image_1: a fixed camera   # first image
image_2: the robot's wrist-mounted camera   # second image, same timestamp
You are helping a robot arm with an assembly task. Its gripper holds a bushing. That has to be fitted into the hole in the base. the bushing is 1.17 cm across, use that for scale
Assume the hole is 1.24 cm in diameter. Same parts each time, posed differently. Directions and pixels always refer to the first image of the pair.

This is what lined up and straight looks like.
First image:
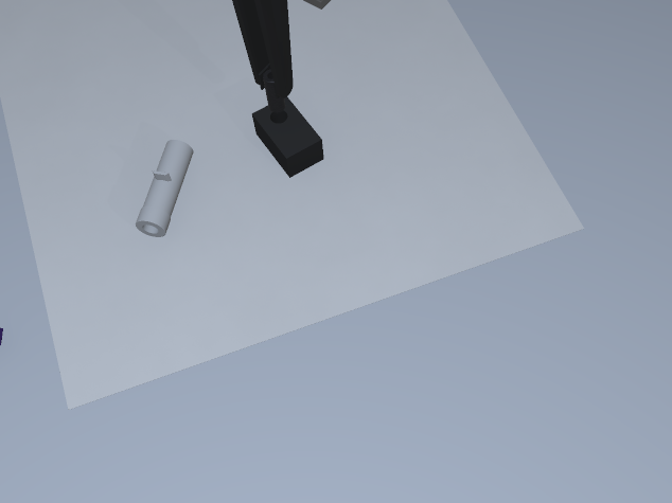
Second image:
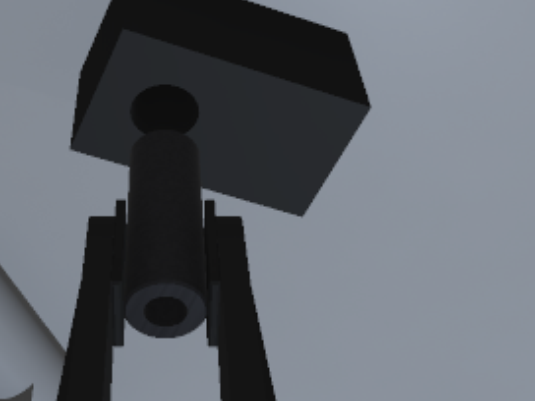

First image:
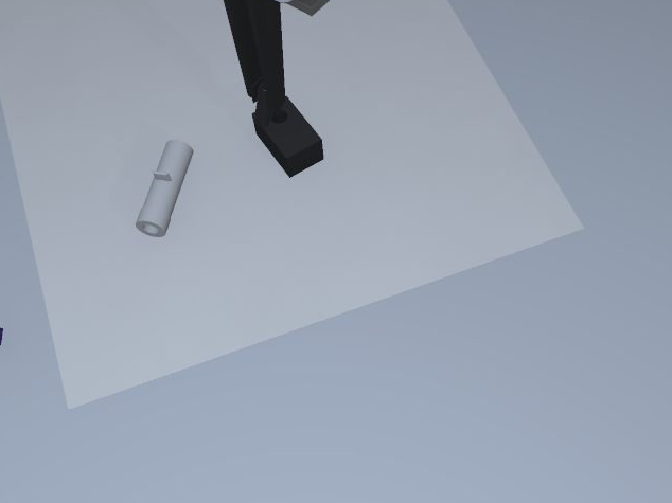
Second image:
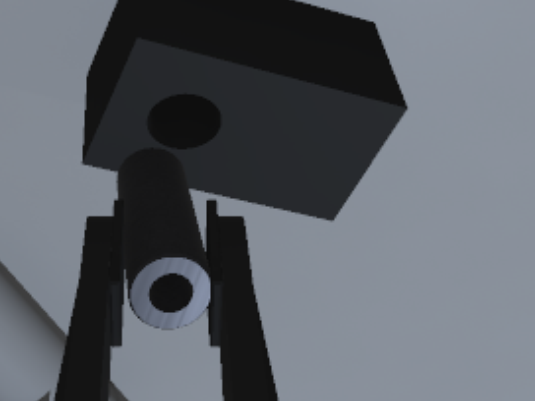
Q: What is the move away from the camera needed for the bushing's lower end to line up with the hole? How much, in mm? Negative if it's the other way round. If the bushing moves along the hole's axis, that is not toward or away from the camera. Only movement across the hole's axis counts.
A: +3.3

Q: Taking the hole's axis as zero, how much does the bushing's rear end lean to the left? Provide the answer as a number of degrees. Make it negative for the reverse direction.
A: -16

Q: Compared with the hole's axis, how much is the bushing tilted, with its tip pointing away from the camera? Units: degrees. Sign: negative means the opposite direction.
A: -10

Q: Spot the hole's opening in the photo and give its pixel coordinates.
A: [278, 116]

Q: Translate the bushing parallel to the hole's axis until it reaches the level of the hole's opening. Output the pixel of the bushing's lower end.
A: [262, 123]

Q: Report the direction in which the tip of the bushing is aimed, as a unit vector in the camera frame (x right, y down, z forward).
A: [-0.22, 0.62, 0.75]

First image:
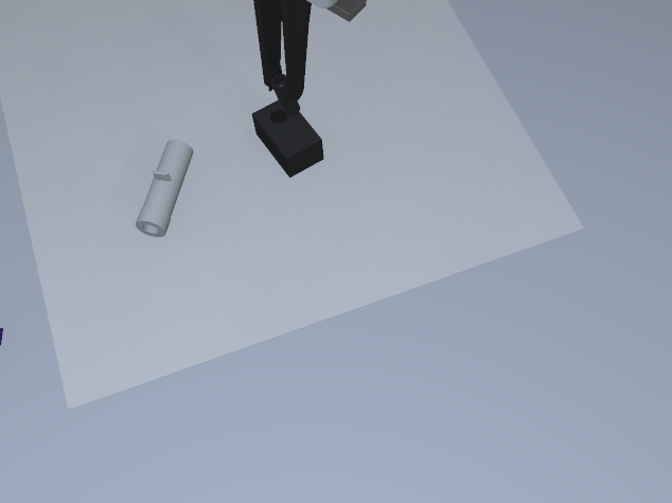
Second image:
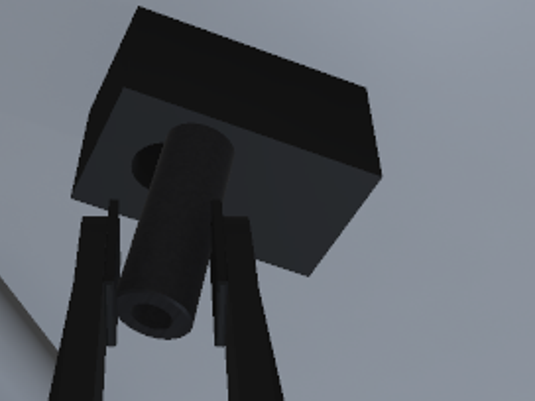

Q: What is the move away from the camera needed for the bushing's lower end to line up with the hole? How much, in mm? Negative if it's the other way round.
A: -1.9

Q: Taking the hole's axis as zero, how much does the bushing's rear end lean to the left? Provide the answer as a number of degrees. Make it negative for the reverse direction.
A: +12

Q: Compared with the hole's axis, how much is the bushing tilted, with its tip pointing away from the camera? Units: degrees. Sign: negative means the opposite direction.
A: -3

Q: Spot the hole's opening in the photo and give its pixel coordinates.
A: [278, 116]

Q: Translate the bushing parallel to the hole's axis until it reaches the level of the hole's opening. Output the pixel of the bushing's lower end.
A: [292, 112]

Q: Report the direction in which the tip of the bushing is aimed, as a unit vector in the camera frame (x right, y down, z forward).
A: [0.23, 0.46, 0.86]

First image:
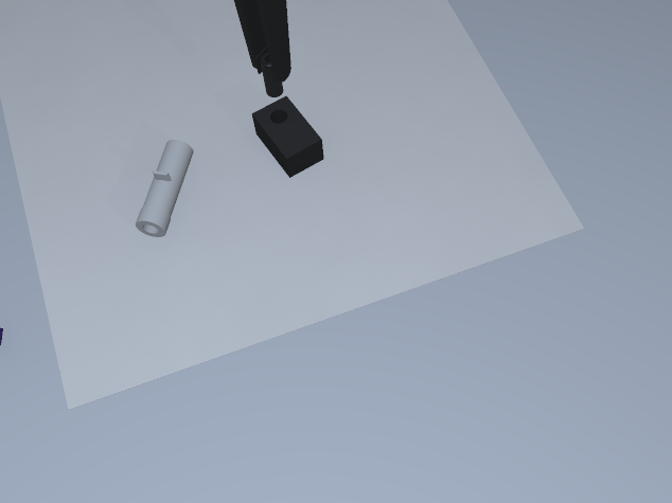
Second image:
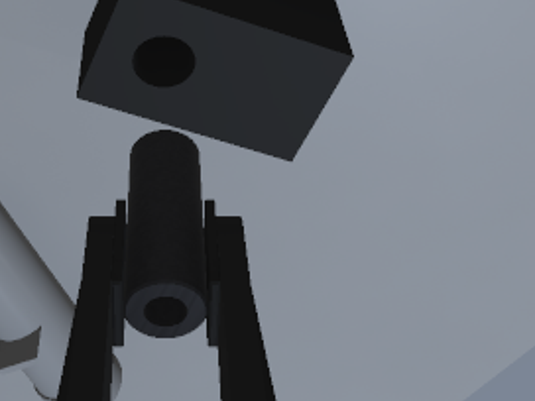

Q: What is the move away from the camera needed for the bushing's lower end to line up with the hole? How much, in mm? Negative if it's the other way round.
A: -0.2

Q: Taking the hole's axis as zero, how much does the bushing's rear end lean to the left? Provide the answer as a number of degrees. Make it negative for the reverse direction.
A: 0

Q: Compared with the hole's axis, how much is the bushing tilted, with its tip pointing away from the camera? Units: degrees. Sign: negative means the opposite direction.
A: 0

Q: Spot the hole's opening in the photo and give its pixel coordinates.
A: [278, 116]

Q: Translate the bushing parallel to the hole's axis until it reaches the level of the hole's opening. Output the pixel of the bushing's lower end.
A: [279, 116]

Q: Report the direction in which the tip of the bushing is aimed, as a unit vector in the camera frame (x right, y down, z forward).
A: [0.02, 0.46, 0.89]

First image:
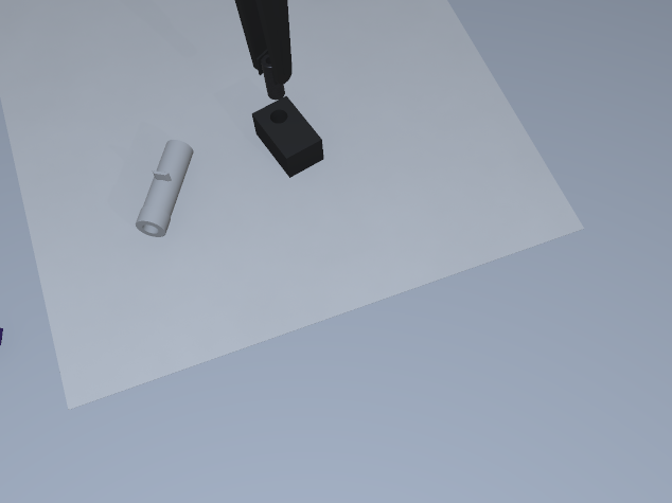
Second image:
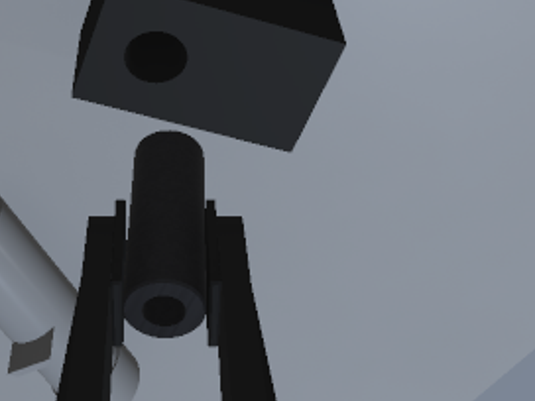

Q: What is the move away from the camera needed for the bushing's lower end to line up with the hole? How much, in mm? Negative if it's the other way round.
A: +2.3

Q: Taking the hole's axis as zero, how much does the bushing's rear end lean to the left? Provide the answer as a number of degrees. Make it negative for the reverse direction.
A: +1

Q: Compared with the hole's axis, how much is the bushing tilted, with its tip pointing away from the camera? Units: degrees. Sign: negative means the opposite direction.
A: -2

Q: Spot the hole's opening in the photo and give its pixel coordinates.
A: [278, 116]

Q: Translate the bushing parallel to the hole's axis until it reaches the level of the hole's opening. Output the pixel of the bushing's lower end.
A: [280, 118]

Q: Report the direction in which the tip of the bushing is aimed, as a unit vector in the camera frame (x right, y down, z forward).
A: [0.04, 0.48, 0.88]

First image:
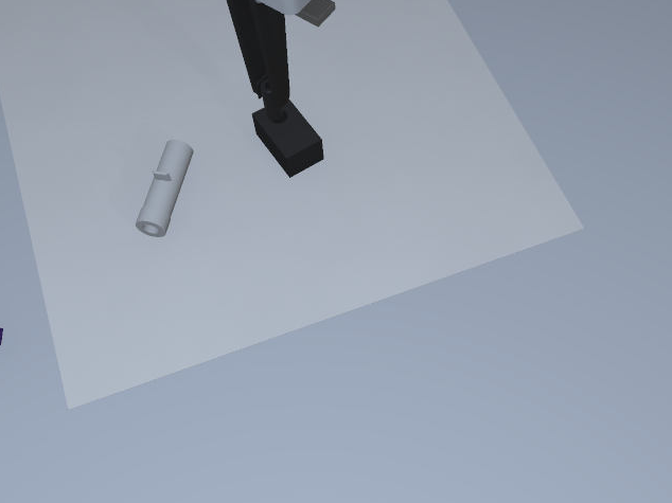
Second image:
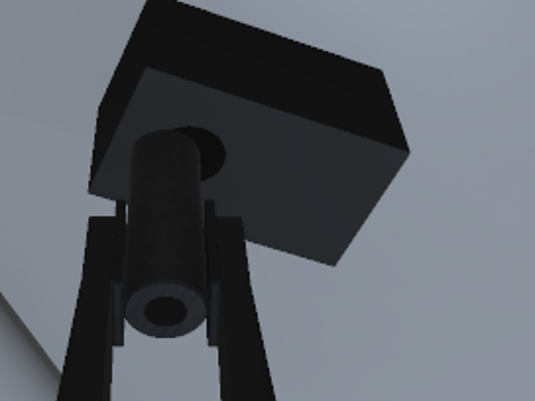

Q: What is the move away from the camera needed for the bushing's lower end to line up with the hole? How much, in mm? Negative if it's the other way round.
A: -2.8

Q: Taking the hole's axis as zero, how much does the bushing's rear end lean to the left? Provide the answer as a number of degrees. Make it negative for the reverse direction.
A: 0

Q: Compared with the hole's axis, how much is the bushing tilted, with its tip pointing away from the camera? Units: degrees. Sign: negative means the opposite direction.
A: +1

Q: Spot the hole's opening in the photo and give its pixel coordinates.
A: [278, 116]

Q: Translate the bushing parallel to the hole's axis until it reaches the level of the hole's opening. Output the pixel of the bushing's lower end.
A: [274, 114]

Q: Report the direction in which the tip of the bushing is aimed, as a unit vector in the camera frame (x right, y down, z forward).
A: [0.01, 0.44, 0.90]
